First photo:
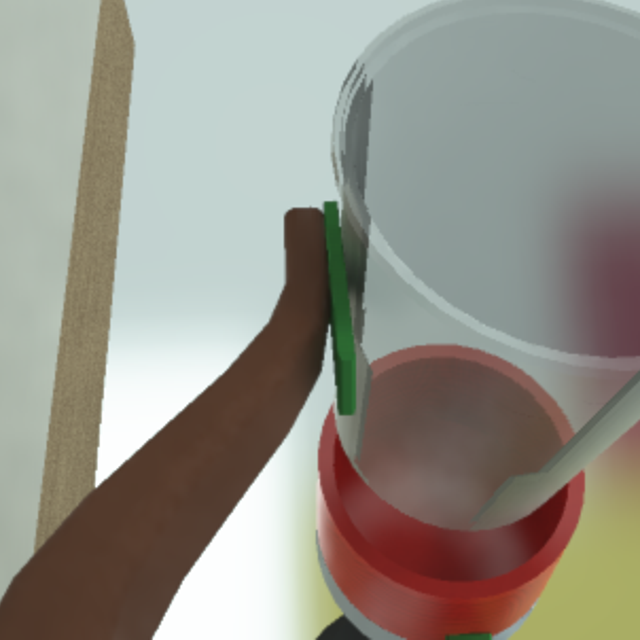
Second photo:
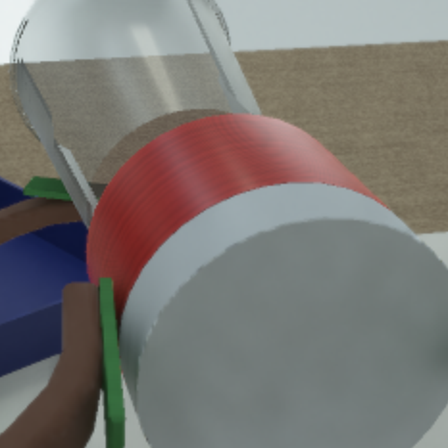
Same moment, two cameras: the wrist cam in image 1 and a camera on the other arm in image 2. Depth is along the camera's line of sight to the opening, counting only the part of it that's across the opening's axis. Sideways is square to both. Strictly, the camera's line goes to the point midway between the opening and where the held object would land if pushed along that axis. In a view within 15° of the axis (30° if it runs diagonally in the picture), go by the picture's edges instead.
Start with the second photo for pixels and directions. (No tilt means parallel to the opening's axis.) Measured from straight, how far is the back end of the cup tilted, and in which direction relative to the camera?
4.8°, toward the camera

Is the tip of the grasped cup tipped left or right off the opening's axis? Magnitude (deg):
Left, 3.1 degrees

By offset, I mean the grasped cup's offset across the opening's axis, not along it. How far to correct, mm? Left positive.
-1.2 mm

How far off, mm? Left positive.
1.2 mm

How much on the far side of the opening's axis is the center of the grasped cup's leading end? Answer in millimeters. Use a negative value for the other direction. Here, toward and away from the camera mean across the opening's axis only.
+1.3

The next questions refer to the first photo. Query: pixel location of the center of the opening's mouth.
[450, 461]

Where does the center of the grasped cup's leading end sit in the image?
[453, 411]

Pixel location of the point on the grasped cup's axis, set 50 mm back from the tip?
[532, 238]

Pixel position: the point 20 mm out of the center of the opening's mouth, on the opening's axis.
[462, 412]

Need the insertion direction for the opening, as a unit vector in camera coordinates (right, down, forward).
[0.02, 0.63, 0.78]

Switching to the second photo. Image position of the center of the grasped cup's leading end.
[187, 201]

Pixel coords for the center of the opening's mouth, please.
[221, 243]

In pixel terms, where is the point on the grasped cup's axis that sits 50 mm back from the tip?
[134, 94]

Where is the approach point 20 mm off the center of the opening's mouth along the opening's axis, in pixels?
[191, 195]

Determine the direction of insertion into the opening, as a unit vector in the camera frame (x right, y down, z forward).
[0.14, 0.43, -0.89]

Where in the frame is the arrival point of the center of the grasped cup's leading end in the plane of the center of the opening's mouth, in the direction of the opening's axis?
[219, 252]

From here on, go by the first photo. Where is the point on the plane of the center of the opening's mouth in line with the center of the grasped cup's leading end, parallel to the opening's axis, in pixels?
[440, 463]

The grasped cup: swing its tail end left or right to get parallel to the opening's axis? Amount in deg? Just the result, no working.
Left, 5.4 degrees

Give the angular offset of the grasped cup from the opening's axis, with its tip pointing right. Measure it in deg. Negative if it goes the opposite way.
-5.4

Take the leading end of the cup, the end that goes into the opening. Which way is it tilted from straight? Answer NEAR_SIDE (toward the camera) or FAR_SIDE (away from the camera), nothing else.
NEAR_SIDE

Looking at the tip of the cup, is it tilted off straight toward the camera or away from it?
Toward
